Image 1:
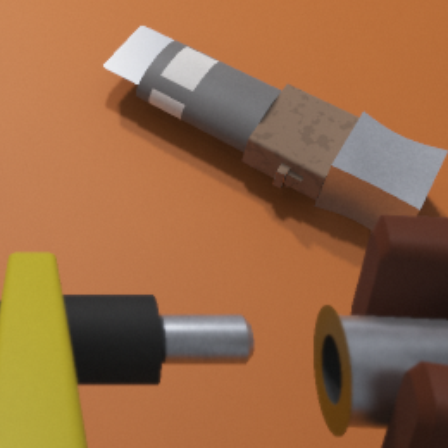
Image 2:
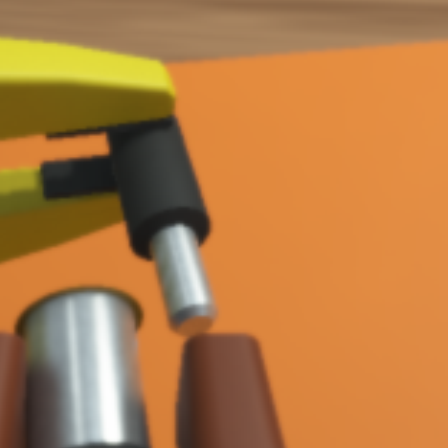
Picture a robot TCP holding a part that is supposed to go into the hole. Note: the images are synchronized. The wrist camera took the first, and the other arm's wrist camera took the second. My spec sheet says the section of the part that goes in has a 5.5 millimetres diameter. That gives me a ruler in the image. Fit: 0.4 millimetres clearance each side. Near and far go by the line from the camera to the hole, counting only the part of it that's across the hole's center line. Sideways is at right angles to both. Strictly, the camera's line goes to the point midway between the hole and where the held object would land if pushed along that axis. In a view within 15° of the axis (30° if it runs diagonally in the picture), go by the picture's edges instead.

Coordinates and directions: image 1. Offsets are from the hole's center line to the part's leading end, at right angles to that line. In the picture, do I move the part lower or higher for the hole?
Move it lower in the picture.
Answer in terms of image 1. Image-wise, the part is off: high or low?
High
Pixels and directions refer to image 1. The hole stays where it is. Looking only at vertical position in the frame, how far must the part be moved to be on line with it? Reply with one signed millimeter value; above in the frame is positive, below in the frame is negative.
-2.5 mm
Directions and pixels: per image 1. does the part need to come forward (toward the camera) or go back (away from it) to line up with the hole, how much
forward, 16.1 mm
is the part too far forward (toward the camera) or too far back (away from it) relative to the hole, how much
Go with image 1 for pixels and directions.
too far back, 16.1 mm
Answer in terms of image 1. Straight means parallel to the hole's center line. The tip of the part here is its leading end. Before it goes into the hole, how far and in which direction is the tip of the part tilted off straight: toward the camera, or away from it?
2° away from the camera
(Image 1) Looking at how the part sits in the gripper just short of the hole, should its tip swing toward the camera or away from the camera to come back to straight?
Its tip should swing 2° toward the camera.
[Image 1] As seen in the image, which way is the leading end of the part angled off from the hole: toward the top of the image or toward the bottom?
top
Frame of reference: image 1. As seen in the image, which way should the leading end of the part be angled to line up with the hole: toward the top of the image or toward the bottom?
bottom
